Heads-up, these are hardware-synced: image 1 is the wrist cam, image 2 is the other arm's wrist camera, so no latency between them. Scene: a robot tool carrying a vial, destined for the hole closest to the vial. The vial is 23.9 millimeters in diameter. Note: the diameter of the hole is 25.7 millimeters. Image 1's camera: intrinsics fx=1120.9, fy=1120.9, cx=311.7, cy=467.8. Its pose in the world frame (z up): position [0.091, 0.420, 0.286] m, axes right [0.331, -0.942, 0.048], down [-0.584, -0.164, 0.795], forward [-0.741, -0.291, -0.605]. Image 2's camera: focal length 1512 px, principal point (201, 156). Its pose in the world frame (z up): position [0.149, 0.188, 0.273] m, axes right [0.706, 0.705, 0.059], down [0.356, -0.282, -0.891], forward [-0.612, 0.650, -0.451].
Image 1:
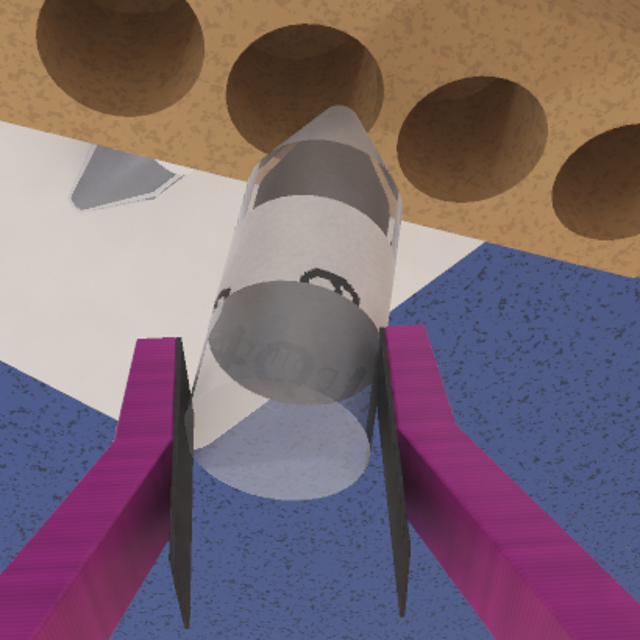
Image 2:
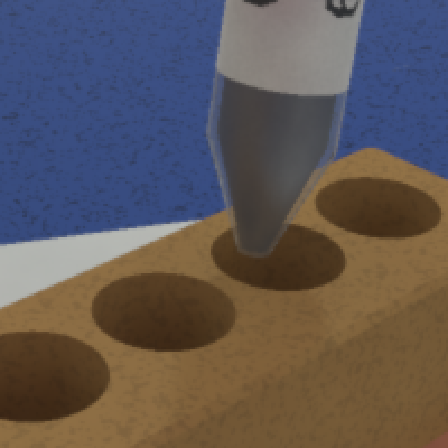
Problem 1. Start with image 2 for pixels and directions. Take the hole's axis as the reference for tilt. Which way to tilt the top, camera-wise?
Toward the camera.
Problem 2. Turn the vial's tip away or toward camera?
away
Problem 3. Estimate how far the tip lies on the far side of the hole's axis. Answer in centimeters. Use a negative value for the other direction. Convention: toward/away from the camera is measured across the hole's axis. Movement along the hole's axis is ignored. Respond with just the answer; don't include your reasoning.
-0.42
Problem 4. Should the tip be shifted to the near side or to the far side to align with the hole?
Far side
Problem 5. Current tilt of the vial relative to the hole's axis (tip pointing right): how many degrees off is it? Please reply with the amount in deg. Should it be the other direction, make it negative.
-4.0
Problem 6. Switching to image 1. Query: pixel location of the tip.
(340, 121)
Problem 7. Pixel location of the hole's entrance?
(305, 96)
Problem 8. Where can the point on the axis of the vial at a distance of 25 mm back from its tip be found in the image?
(320, 221)
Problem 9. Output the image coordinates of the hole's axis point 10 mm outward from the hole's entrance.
(307, 134)
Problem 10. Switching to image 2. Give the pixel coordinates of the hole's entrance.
(278, 255)
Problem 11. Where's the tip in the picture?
(253, 251)
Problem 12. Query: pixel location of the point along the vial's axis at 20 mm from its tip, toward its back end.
(270, 149)
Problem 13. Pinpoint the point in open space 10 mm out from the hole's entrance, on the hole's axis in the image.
(282, 208)
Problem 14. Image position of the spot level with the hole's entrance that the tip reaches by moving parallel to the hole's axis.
(252, 264)
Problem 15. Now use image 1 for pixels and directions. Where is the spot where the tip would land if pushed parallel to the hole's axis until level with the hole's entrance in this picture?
(339, 111)
